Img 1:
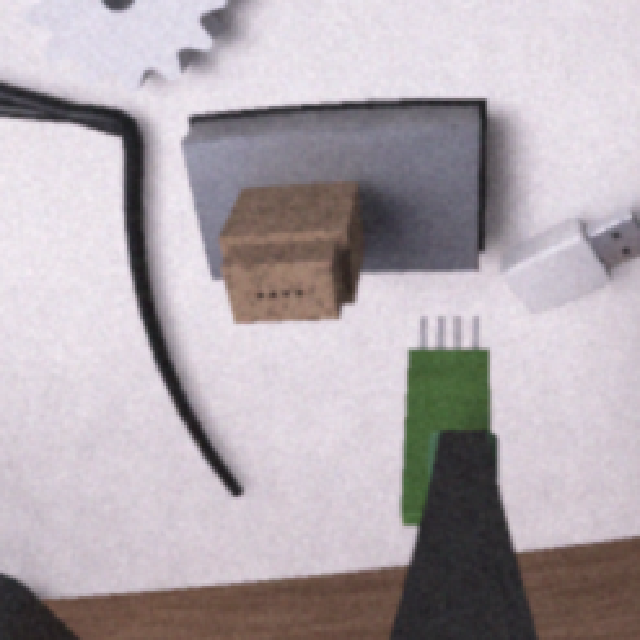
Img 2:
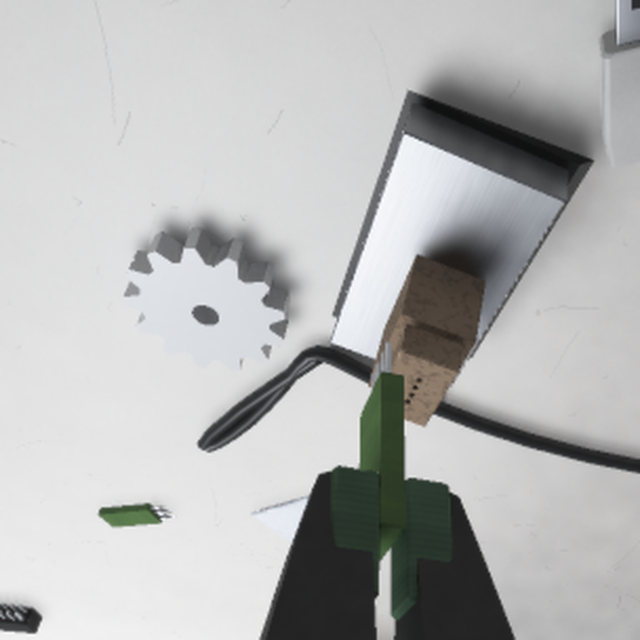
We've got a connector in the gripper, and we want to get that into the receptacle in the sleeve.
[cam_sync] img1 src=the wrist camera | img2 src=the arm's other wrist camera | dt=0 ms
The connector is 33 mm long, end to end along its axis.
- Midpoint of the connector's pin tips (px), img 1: [449, 317]
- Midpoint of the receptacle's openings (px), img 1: [280, 294]
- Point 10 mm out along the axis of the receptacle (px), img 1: [270, 327]
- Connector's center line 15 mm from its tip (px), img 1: [448, 401]
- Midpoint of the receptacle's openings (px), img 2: [413, 391]
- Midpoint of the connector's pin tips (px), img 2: [381, 359]
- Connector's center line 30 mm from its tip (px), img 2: [380, 525]
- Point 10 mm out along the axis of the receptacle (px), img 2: [405, 425]
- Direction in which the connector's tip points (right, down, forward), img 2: [0.00, -0.86, 0.51]
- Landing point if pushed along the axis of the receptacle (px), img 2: [407, 261]
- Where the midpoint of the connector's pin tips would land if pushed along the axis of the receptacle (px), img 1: [450, 230]
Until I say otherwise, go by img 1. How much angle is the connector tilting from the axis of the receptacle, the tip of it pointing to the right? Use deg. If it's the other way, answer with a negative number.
-2
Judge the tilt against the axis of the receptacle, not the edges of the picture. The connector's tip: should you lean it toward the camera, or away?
away
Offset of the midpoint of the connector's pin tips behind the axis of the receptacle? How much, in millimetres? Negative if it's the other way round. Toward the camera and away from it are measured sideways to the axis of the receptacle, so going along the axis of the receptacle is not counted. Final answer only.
-19.5
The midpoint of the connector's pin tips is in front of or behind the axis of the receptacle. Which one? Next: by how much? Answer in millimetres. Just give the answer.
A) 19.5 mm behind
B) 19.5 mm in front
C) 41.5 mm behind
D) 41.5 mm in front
B
